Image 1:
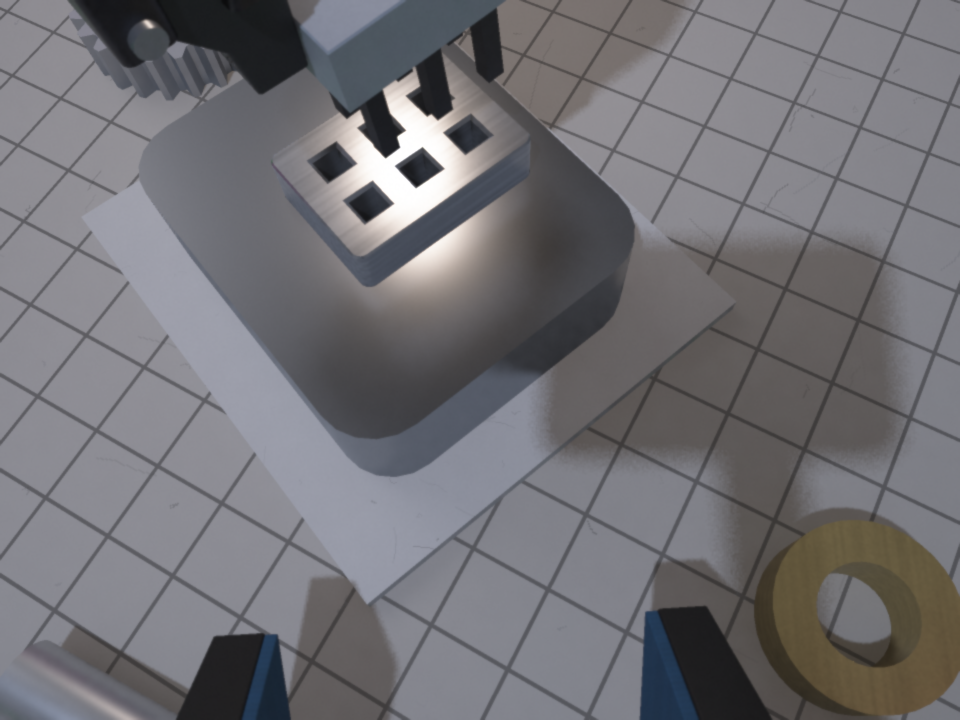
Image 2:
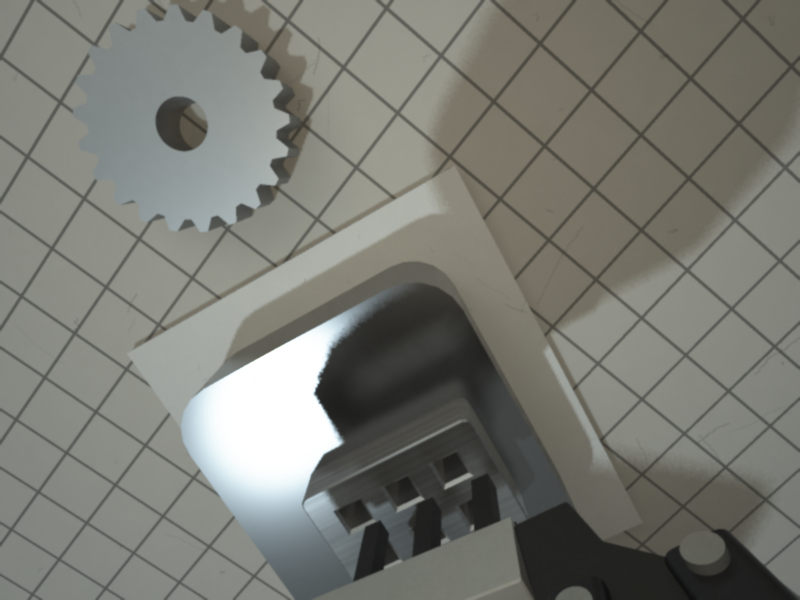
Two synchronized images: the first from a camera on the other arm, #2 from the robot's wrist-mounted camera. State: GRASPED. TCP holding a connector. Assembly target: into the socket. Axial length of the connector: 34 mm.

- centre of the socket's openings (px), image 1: x=400, y=148
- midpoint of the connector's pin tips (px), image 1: x=419, y=90
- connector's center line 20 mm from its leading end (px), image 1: x=398, y=7
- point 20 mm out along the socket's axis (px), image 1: x=385, y=74
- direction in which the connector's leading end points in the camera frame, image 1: [0.10, 0.37, 0.92]
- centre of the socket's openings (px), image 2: x=415, y=514
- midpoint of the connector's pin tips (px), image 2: x=443, y=530
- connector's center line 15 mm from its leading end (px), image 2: x=442, y=588
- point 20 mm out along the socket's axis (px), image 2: x=416, y=581
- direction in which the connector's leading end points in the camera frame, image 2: [0.08, -0.27, 0.96]
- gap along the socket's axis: 10.6 mm
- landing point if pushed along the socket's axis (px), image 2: x=440, y=499
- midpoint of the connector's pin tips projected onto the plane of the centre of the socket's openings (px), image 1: x=425, y=127
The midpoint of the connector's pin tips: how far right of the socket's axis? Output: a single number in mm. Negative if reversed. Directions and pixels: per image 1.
+5.4
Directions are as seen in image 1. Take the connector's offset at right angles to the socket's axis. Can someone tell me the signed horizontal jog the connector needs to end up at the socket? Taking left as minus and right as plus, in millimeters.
-5.4 mm
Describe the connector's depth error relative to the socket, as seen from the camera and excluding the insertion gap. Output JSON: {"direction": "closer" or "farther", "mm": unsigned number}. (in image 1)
{"direction": "farther", "mm": 3.9}
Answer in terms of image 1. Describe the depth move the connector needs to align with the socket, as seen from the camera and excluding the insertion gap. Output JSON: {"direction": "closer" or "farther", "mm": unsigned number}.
{"direction": "closer", "mm": 3.9}
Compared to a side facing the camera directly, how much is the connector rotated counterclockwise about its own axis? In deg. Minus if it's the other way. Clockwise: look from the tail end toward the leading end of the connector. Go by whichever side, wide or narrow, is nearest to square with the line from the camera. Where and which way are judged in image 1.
+26
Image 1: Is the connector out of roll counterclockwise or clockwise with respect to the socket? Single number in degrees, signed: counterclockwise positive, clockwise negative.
0
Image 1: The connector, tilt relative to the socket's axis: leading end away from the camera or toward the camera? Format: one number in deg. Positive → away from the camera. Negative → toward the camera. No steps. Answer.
+1
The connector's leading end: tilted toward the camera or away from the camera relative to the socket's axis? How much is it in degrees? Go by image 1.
away, 1°
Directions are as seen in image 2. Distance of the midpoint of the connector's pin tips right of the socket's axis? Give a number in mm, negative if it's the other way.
+5.6
